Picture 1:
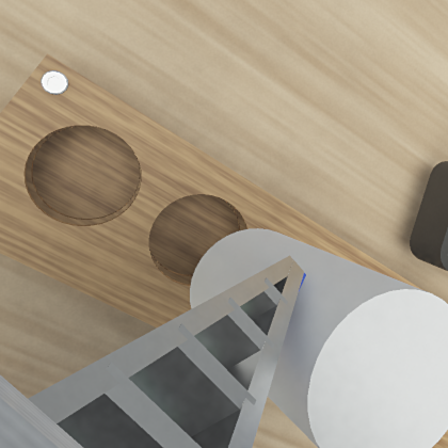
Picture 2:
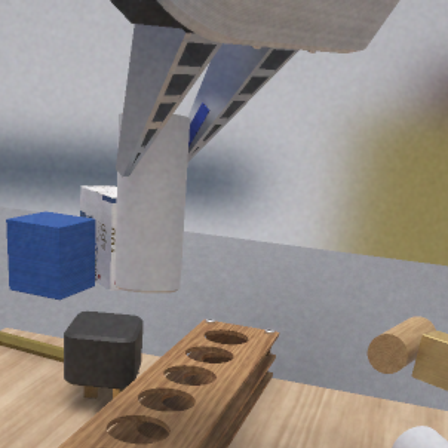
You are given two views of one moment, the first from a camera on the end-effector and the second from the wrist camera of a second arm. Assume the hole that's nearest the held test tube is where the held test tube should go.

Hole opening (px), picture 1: [200, 240]
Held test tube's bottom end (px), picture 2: [147, 289]
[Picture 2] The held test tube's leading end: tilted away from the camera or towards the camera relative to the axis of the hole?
Towards
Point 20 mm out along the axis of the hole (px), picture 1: [208, 251]
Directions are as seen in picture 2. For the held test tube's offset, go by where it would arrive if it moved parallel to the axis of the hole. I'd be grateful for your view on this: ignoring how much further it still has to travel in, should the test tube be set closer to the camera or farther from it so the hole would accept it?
closer
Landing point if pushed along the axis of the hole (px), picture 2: [140, 424]
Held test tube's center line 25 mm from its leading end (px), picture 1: [295, 315]
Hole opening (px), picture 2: [138, 429]
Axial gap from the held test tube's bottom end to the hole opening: 60.5 mm
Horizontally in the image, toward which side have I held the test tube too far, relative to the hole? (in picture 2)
The right.
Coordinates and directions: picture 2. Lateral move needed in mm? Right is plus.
-0.7 mm
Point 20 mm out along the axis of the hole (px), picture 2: [140, 386]
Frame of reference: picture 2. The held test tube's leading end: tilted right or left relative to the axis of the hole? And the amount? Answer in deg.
Right, 1 degree
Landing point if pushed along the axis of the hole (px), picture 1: [214, 244]
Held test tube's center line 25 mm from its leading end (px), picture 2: [150, 223]
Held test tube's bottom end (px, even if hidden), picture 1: [251, 287]
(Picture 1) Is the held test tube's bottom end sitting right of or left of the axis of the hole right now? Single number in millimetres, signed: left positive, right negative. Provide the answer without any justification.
-4.0
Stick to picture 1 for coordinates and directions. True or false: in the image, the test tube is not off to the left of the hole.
True
